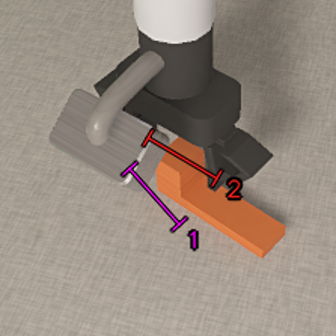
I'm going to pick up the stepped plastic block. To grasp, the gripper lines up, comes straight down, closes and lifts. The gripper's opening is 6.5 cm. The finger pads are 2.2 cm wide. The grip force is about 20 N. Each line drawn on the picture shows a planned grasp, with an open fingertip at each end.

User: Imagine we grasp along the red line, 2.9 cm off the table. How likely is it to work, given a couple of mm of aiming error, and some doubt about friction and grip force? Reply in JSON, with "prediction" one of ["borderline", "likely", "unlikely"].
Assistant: {"prediction": "likely"}
